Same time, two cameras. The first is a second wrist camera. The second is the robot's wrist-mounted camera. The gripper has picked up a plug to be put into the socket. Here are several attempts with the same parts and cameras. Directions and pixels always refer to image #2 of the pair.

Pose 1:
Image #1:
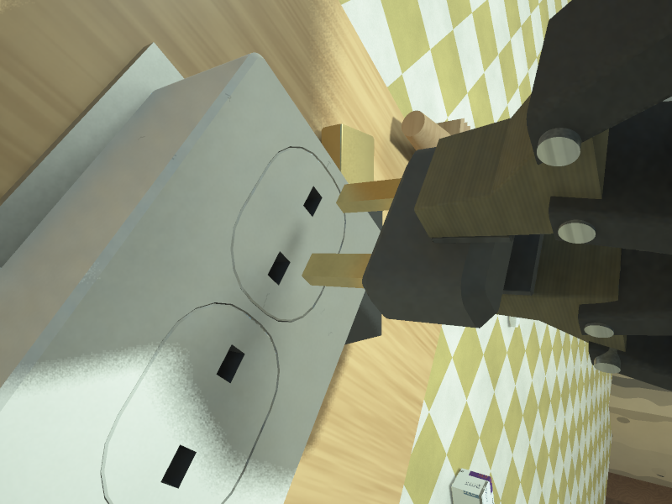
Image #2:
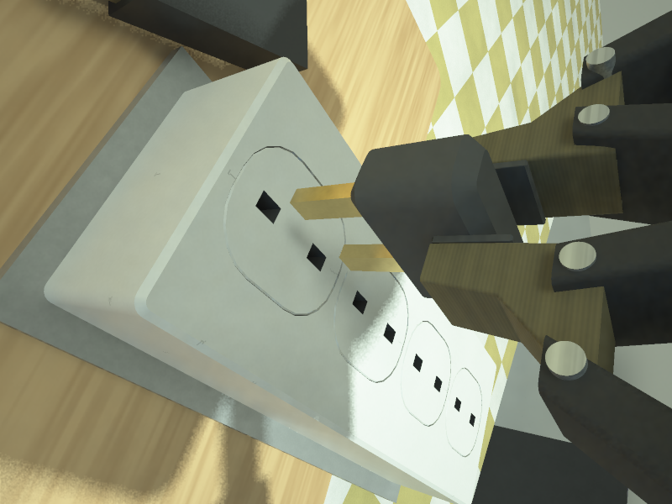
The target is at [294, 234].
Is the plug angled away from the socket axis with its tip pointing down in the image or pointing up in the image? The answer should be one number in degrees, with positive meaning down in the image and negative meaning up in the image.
0
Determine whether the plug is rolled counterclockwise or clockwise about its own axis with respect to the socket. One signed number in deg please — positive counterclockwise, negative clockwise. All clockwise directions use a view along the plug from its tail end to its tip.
0
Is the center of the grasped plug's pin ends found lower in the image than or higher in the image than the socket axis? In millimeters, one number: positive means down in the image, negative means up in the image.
0.0
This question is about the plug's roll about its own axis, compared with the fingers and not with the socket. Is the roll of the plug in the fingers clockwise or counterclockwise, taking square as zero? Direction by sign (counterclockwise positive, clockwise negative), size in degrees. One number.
0
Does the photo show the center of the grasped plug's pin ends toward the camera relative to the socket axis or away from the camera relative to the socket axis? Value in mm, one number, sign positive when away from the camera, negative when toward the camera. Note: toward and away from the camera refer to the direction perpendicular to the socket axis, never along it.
0.0
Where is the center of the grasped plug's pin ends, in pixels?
[324, 233]
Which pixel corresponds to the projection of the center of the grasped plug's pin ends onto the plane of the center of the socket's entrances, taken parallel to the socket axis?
[294, 234]

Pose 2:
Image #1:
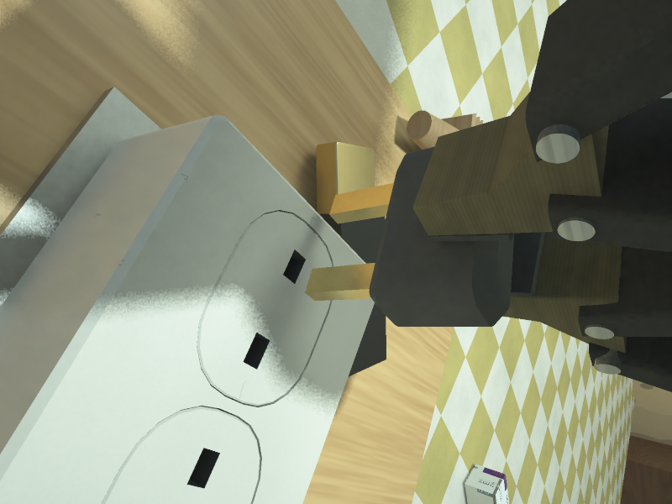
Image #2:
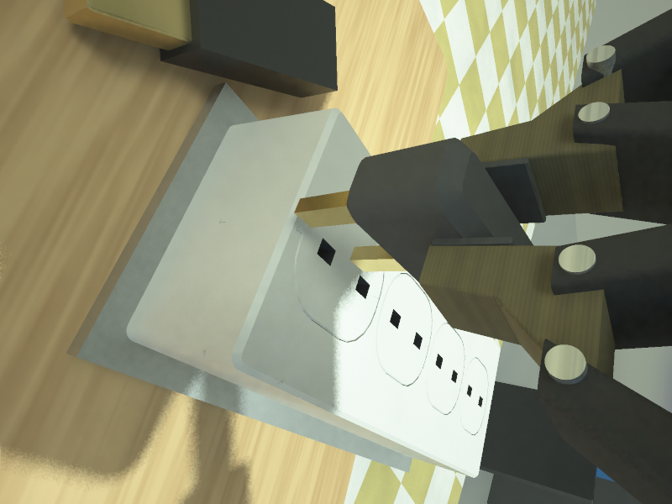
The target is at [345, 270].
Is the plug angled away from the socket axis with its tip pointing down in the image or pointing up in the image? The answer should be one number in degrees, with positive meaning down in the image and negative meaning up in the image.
4
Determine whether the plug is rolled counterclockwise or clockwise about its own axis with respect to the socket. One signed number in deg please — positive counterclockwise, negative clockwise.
-1
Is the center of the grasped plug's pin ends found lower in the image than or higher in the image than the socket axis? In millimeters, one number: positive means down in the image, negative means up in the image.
-8.6
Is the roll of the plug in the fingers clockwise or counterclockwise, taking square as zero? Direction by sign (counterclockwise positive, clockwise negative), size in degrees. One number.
4
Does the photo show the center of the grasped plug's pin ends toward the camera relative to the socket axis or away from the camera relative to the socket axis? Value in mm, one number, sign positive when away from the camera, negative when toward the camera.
-15.6
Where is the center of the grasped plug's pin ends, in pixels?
[332, 237]
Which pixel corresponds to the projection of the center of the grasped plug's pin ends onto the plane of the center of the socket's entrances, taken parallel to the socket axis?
[314, 237]

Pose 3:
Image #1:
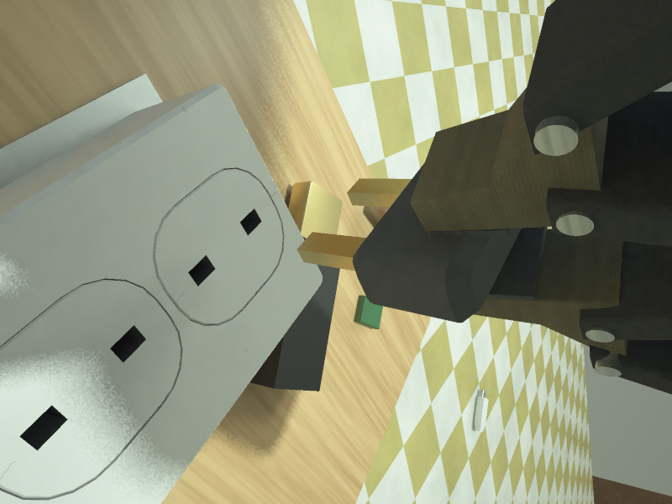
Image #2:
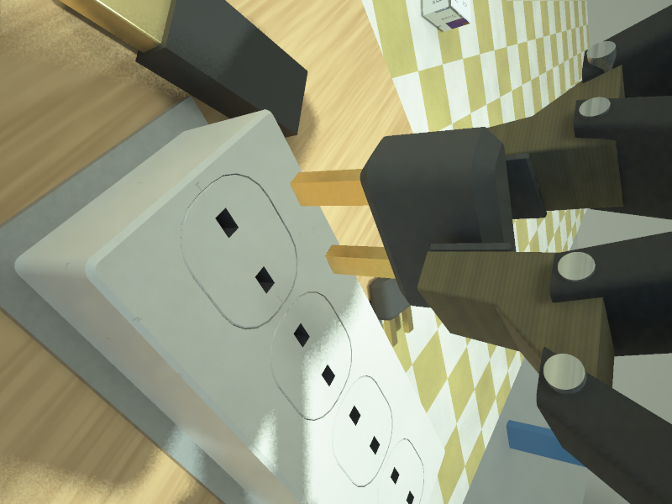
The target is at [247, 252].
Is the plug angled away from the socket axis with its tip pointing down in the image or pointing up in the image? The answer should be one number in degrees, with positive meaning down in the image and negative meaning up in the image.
-3
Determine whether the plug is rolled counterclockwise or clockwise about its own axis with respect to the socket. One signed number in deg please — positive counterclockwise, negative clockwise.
3
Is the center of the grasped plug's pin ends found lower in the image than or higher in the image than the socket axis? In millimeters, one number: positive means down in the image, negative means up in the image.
-6.5
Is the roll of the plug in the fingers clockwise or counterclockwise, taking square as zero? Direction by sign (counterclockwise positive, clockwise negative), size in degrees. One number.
-12
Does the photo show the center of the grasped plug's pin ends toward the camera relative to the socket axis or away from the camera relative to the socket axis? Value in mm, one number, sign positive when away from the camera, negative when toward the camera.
-6.6
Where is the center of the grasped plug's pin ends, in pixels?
[315, 226]
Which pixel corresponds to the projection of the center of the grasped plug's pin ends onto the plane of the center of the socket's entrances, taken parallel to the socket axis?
[228, 230]

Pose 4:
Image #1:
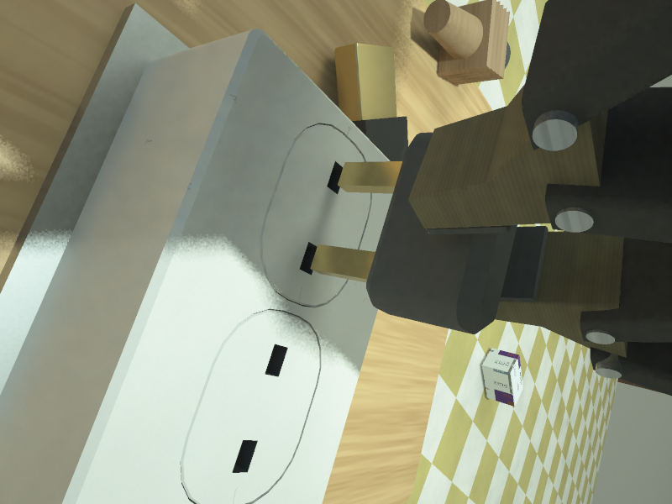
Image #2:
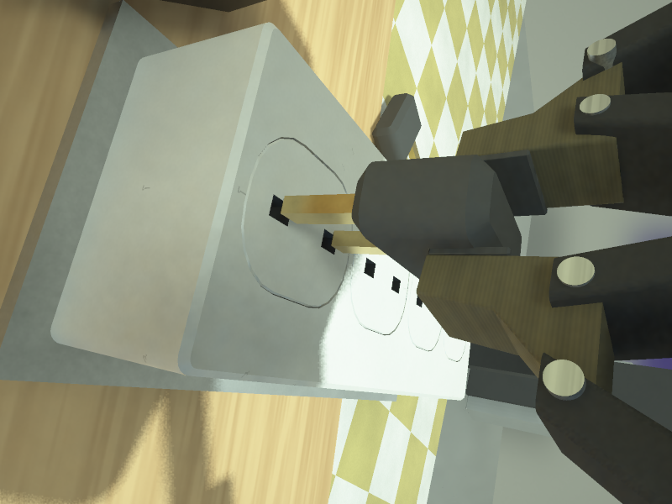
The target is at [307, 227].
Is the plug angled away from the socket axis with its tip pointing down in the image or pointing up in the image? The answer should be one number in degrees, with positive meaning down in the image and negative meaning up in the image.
0
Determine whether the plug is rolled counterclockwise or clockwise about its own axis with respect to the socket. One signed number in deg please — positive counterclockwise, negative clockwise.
0
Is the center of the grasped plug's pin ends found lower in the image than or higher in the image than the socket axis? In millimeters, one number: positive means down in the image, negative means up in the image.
-0.1
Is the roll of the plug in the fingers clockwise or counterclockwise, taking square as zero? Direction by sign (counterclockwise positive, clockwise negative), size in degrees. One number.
17
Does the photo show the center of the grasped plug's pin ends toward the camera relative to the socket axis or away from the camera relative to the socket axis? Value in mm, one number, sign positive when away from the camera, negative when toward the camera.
-0.2
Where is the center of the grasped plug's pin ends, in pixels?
[315, 227]
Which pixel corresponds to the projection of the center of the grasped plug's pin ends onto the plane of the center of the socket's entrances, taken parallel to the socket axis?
[306, 227]
